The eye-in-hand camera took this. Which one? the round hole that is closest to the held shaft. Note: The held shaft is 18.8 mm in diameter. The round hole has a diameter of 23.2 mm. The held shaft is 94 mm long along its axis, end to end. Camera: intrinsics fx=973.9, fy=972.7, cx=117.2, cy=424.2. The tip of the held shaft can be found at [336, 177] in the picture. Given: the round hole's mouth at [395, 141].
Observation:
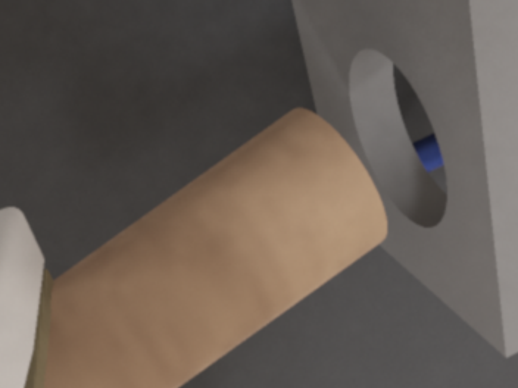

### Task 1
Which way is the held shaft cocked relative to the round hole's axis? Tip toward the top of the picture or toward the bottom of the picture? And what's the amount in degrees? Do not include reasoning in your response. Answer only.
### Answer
up, 10 deg
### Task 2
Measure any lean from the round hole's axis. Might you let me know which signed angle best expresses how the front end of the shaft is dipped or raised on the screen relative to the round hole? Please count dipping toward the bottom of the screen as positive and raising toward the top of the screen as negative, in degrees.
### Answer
-10°
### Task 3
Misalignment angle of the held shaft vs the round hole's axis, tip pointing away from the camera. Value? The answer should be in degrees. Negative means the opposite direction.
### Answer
2
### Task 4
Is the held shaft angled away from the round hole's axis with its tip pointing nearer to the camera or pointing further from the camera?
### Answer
further
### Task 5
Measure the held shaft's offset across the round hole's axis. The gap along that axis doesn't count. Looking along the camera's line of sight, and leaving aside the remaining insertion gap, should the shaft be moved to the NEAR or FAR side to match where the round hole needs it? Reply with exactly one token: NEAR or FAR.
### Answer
FAR
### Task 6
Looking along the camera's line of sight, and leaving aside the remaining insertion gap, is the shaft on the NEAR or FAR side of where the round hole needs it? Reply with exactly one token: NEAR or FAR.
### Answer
NEAR
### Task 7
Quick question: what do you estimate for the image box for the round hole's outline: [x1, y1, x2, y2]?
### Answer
[349, 49, 447, 227]
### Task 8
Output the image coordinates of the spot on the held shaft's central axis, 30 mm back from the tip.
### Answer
[130, 324]
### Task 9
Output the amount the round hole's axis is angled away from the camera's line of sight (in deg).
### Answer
69 deg
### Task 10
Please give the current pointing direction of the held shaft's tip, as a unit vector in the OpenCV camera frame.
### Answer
[0.81, -0.58, 0.01]
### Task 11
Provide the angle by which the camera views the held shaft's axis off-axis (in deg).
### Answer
71 deg
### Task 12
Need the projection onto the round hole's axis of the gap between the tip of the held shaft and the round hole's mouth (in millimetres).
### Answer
10 mm
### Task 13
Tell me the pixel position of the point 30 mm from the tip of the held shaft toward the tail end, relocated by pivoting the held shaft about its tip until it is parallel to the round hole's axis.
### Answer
[107, 286]
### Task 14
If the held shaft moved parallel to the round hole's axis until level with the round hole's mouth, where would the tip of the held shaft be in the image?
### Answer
[411, 140]
